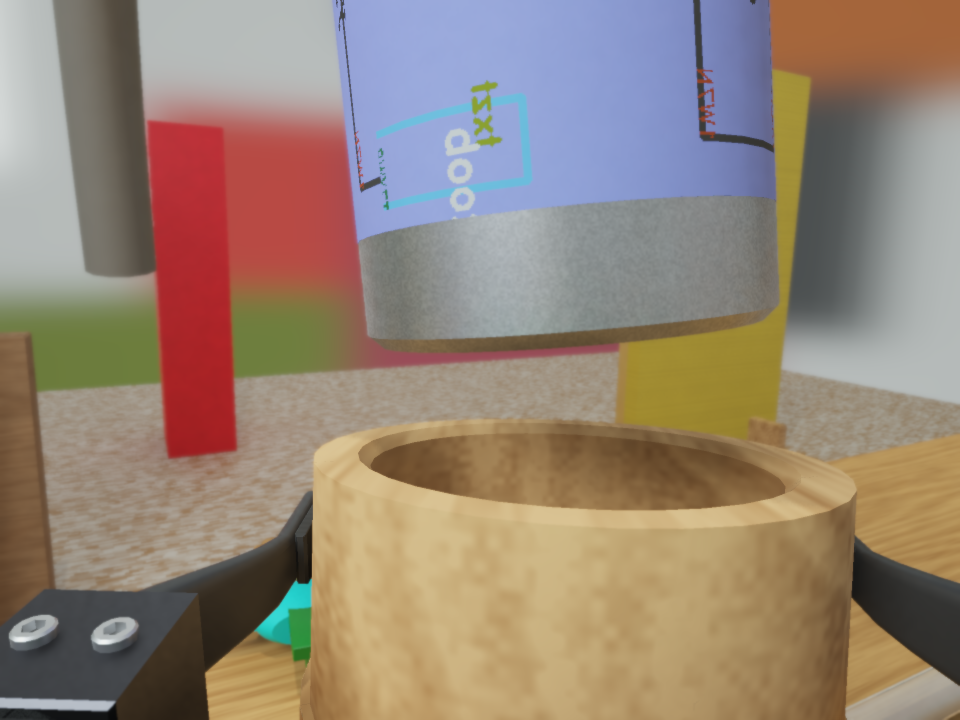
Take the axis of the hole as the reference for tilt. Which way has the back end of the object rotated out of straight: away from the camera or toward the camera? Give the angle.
Toward the camera, 5°
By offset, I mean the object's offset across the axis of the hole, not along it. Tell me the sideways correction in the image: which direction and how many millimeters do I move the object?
Right, 1 mm
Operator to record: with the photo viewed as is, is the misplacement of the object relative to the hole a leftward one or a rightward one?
Leftward
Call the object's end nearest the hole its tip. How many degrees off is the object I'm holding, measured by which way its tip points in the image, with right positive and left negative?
6°
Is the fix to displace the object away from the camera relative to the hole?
Yes
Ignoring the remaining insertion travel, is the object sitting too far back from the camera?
No.
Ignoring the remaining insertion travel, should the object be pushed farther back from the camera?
Yes.
